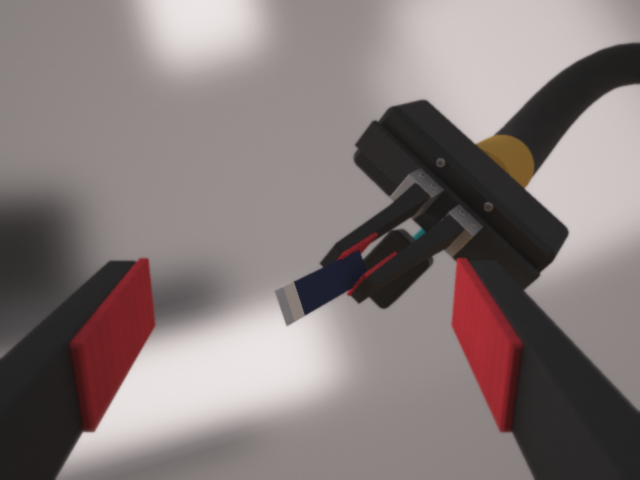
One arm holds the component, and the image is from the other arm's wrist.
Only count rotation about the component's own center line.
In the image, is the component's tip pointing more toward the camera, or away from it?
toward
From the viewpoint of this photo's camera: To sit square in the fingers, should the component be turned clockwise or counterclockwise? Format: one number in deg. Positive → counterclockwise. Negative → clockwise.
30
